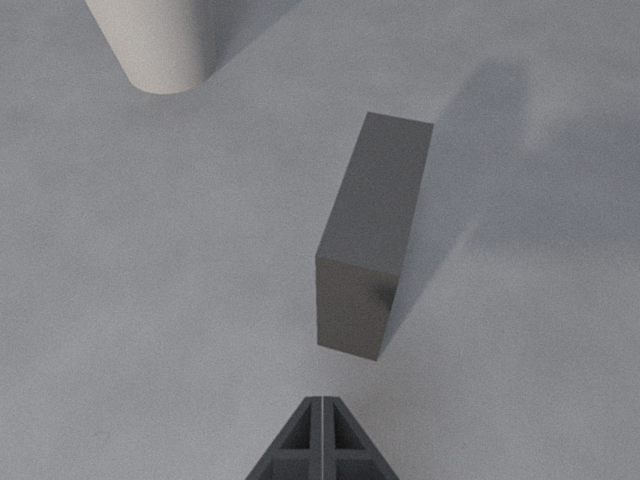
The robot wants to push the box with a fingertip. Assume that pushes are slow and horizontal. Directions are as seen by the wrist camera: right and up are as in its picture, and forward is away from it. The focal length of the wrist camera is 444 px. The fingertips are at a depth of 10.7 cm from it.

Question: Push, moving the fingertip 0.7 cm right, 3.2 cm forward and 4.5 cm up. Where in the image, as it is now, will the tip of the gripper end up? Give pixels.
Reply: (344, 239)

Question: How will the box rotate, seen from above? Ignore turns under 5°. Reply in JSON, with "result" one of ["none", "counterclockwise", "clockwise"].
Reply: {"result": "clockwise"}

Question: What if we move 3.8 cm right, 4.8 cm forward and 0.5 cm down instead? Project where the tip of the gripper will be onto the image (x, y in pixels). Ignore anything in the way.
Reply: (430, 382)

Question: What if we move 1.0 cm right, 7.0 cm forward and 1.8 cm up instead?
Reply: (345, 308)

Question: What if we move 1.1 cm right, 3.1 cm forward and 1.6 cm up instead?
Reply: (357, 331)
